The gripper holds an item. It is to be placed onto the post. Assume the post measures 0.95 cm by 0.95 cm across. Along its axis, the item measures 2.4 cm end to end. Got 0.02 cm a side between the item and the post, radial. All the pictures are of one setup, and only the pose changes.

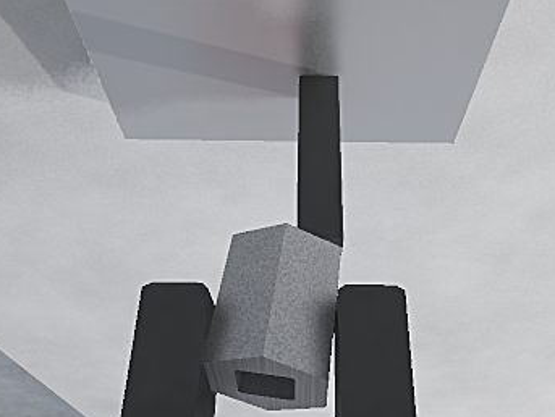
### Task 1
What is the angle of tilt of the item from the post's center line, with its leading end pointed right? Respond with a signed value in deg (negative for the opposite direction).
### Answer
7

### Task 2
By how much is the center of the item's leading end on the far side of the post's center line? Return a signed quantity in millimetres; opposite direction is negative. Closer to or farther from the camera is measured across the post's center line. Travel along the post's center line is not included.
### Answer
-7.4

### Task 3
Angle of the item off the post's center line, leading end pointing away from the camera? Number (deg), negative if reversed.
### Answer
10

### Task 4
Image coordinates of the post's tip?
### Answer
(319, 247)

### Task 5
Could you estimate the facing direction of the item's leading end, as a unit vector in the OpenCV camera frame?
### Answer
[0.14, -0.70, 0.70]

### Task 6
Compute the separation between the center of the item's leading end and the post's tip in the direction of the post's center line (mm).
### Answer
4.9

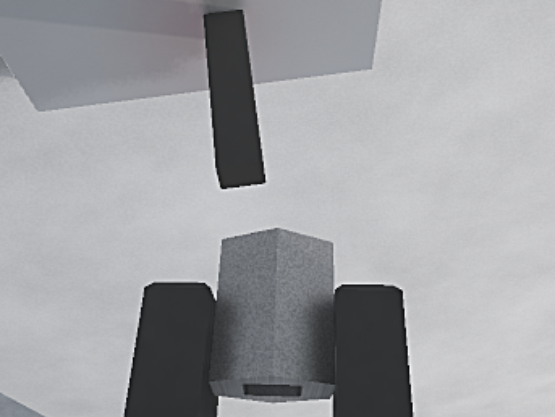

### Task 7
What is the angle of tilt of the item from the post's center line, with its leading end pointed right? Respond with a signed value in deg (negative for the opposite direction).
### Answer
9

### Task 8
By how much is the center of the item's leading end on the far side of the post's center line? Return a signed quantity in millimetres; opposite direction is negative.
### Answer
1.6

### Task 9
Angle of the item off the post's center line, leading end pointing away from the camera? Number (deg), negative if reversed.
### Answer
1

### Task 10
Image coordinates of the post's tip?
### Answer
(241, 175)

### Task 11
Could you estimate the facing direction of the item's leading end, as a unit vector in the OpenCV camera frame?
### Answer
[0.02, -0.81, 0.58]

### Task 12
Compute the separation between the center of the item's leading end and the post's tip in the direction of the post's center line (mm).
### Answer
16.3

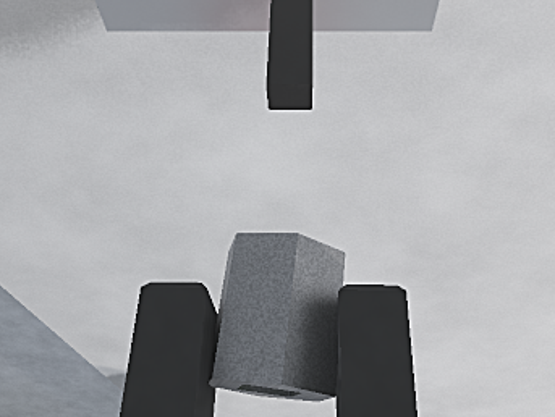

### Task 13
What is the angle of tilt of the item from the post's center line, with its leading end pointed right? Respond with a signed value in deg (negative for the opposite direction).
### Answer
5

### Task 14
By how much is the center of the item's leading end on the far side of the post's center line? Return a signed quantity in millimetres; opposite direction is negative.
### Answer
7.2

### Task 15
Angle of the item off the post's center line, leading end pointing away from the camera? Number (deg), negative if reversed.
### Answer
-4

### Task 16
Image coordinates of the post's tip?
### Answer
(289, 97)

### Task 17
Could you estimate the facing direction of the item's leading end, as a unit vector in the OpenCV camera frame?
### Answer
[0.11, -0.85, 0.52]

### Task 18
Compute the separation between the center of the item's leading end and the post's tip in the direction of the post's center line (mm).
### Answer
30.7

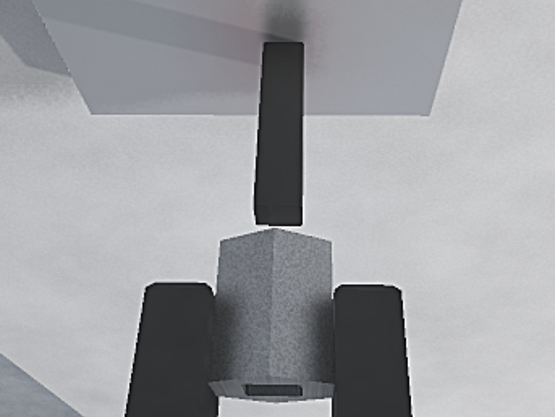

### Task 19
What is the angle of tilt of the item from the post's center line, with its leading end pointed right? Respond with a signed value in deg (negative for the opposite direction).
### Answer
0

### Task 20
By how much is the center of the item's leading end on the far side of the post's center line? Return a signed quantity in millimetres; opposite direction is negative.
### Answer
0.0

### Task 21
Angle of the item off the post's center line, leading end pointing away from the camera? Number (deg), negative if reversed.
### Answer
0

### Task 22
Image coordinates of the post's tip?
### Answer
(278, 216)

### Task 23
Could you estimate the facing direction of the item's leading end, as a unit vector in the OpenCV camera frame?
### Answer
[0.02, -0.81, 0.58]

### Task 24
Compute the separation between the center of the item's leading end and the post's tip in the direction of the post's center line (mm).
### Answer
7.4

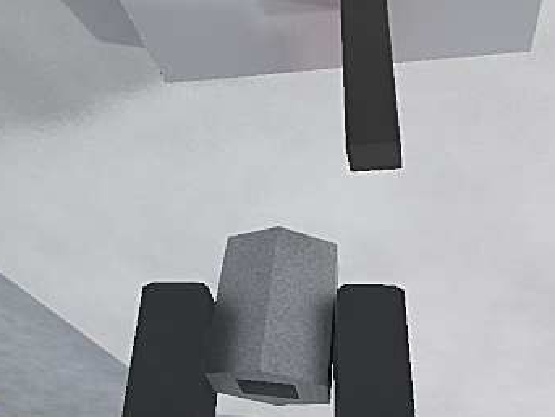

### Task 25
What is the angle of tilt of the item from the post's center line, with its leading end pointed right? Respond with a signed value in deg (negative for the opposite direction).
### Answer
5

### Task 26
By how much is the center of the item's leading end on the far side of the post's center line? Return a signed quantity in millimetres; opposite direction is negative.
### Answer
16.7

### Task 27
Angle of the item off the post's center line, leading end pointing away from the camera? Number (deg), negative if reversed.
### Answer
3

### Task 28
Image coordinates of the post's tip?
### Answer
(374, 157)

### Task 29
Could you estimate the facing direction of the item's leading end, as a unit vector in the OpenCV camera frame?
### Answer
[0.11, -0.78, 0.61]

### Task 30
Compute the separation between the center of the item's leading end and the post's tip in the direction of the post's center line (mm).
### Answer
11.1

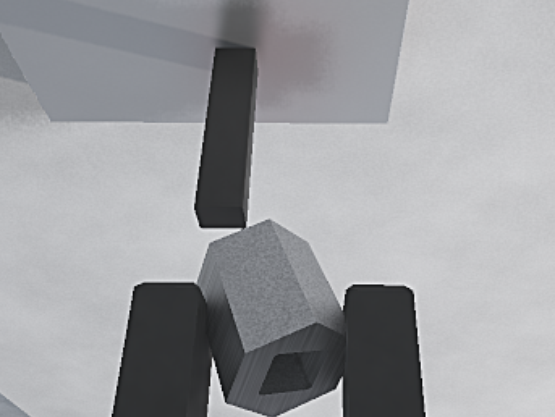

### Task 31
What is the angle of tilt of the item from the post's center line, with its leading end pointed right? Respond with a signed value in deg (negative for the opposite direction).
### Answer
-18

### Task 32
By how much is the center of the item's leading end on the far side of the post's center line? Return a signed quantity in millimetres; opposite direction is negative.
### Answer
3.1

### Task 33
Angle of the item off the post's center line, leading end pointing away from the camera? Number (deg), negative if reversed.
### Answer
22

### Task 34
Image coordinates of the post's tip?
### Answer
(220, 218)

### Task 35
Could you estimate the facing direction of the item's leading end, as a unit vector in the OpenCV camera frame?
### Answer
[-0.33, -0.51, 0.79]

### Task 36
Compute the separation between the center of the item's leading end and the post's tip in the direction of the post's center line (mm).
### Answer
7.8

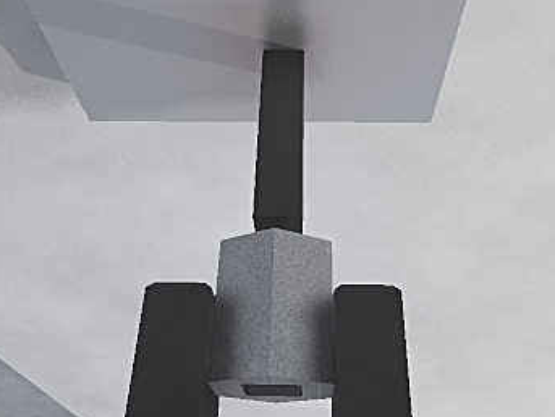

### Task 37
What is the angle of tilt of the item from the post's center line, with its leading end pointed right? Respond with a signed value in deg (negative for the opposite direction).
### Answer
0

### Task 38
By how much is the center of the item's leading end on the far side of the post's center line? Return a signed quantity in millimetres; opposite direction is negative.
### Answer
0.0

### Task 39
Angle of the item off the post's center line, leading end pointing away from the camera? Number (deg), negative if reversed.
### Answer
0

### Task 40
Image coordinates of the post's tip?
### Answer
(278, 226)

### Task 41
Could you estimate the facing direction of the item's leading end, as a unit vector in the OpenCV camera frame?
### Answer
[0.02, -0.81, 0.58]

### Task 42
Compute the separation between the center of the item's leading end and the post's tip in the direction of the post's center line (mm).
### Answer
5.3

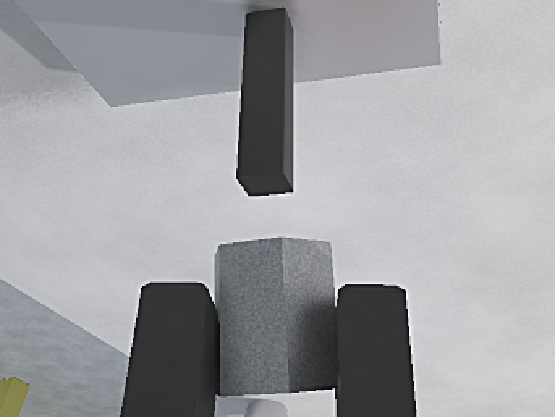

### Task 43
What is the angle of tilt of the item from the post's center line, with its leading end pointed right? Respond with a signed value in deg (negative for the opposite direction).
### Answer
-4

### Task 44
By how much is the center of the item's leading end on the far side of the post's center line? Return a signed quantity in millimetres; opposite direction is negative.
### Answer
1.7

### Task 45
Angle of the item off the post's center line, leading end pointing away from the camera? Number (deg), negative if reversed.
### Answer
-9

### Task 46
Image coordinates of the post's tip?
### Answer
(265, 185)

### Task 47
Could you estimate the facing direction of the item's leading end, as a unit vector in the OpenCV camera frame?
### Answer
[-0.06, -0.91, 0.40]

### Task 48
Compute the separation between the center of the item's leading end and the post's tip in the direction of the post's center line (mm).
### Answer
12.2
